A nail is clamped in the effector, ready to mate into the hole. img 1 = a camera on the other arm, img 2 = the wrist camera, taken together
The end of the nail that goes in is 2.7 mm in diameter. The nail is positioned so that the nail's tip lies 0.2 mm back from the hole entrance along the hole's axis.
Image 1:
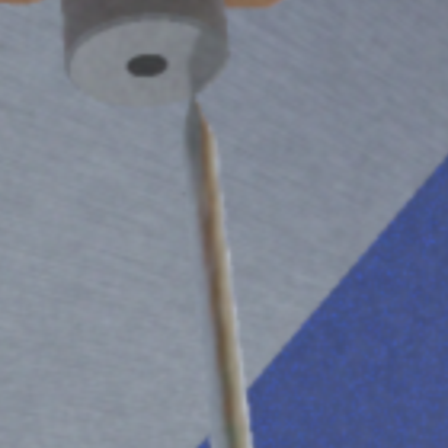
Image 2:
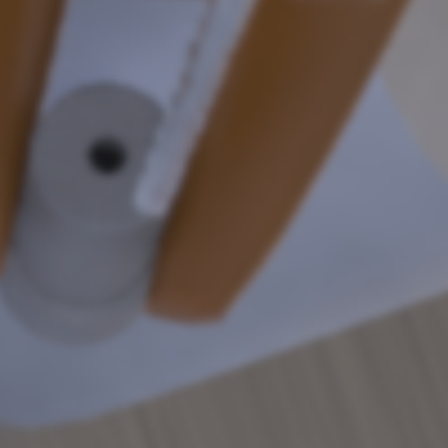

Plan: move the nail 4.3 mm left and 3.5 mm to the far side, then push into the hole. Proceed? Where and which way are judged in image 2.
Yes. It's already straight, so go ahead.

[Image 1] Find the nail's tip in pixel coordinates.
(193, 96)

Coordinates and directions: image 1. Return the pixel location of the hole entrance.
(147, 65)

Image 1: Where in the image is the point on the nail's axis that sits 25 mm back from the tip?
(226, 398)

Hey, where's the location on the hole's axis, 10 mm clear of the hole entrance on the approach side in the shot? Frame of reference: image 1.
(156, 182)

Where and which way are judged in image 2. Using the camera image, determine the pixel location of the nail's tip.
(146, 213)

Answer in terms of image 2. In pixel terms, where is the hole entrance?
(107, 155)

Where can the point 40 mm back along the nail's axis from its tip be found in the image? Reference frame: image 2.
(211, 47)

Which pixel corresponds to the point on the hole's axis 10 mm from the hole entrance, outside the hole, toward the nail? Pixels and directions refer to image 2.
(118, 120)

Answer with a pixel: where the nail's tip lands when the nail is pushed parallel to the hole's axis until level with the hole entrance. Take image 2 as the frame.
(146, 213)

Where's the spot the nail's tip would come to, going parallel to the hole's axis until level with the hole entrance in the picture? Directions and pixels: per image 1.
(193, 95)

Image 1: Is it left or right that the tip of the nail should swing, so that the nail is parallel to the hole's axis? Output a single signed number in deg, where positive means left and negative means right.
-0.7

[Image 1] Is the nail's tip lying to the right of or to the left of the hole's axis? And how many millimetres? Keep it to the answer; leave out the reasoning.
Right, 3.2 mm
